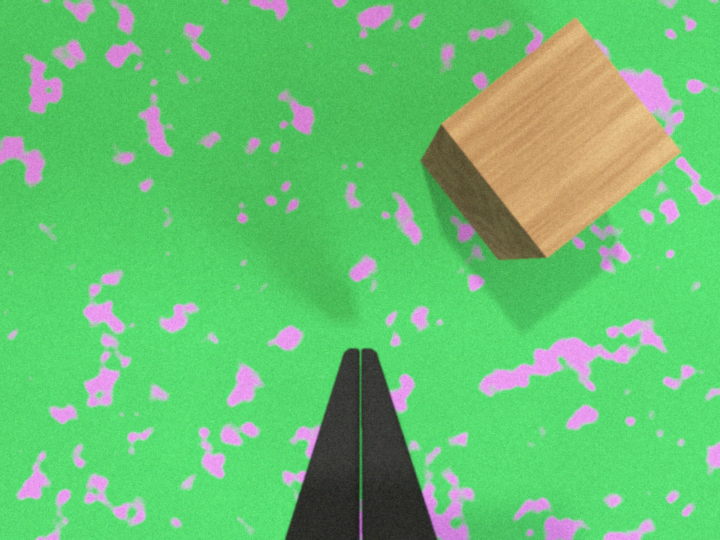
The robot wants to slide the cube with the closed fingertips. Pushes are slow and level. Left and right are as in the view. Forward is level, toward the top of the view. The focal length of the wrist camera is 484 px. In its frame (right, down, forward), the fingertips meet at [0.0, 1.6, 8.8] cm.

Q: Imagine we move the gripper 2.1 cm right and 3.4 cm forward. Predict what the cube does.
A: It slides, and turns clockwise by about 15° (seen from above).

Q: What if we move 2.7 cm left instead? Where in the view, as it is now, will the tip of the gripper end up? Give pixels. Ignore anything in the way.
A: [213, 355]

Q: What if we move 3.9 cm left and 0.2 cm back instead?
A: [142, 368]
